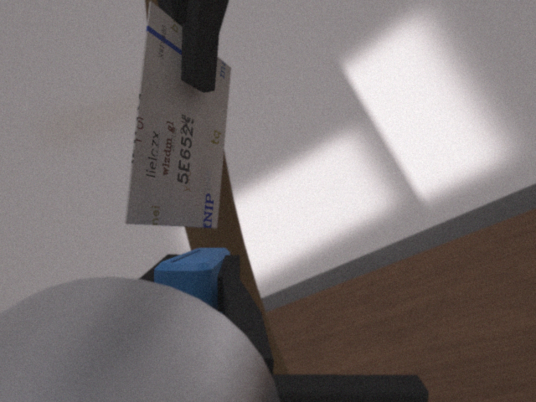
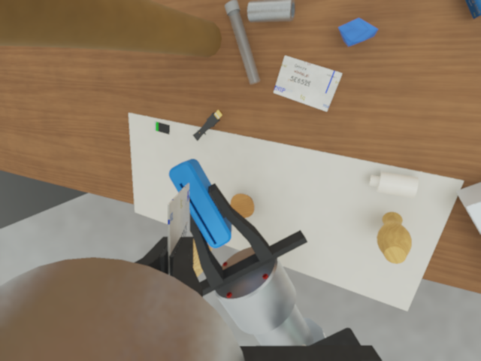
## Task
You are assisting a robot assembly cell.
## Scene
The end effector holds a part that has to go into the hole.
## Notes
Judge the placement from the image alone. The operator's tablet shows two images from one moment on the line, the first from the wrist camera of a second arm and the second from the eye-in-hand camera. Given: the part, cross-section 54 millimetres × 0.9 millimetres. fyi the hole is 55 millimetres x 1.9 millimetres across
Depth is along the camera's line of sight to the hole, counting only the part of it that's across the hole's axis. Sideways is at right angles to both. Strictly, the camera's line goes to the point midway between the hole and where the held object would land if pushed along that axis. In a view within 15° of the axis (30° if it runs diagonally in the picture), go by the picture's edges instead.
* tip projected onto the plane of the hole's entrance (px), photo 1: [177, 254]
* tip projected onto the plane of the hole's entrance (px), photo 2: [191, 215]
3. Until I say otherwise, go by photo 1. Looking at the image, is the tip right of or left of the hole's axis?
left
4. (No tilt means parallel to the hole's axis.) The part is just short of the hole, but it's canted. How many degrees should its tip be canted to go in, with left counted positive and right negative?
-3.9°
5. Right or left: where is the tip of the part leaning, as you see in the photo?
left
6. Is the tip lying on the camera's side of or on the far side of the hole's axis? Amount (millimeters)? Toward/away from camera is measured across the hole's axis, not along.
far side, 3.0 mm
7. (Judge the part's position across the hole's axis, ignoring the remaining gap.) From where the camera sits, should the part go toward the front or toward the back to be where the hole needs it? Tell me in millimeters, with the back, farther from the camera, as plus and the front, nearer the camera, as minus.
-3.0 mm
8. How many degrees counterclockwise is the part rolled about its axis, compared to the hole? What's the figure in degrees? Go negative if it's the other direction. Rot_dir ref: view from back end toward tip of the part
-29.3
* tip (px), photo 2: [189, 219]
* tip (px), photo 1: [178, 226]
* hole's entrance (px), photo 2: [198, 214]
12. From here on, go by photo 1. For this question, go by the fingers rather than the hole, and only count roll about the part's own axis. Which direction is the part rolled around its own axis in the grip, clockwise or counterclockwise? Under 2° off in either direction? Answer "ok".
ok
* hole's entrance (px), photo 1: [188, 254]
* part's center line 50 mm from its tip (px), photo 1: [189, 115]
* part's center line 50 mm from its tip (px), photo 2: [180, 240]
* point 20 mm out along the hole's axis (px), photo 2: [194, 221]
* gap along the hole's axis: 12.1 mm
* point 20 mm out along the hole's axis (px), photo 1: [189, 208]
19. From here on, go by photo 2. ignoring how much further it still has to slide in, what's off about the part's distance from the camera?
it's too far
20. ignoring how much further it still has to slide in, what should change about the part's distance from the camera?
make it closer
